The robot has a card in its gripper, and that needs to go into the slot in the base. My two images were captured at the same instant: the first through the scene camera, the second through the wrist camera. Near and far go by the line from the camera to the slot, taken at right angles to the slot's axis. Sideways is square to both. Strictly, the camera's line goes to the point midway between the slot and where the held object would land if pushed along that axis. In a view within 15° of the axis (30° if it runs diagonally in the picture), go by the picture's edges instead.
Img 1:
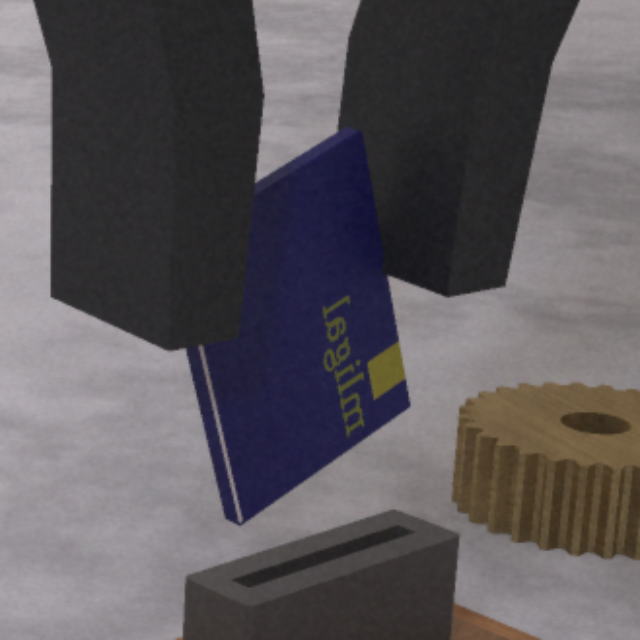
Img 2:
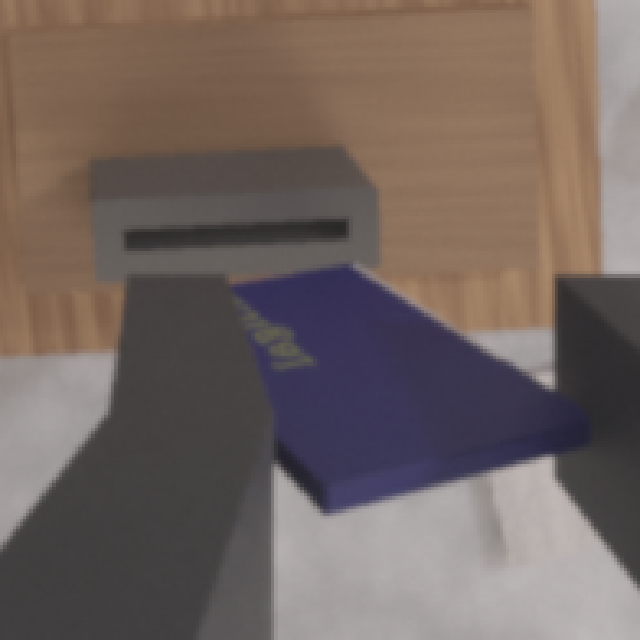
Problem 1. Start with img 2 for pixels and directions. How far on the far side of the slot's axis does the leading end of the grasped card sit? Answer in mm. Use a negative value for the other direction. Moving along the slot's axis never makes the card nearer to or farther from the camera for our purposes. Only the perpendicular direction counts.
1.6

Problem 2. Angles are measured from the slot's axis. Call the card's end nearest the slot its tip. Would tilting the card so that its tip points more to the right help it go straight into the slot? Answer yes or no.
yes

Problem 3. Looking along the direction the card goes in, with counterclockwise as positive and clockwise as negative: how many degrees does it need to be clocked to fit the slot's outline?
3°

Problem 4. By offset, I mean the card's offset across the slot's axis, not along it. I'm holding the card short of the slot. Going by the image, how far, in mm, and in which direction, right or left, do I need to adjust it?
0.8 mm, right
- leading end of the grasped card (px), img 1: (319,463)
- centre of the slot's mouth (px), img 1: (325,555)
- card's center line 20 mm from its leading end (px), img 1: (285,293)
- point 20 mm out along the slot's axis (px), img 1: (339,365)
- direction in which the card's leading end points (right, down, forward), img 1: [0.27, 0.84, 0.48]
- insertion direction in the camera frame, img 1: [0.00, 0.96, 0.29]
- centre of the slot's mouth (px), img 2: (236,234)
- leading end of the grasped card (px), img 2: (249,290)
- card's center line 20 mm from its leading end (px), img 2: (370,386)
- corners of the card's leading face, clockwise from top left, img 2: (138,298), (352,262), (352,282), (138,320)
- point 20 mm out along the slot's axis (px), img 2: (271,324)
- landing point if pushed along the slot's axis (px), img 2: (235,251)
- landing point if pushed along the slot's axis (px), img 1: (314,549)

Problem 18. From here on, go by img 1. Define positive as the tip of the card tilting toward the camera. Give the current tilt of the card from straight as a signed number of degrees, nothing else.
-16

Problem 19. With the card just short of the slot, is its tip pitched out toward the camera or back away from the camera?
Back away from the camera
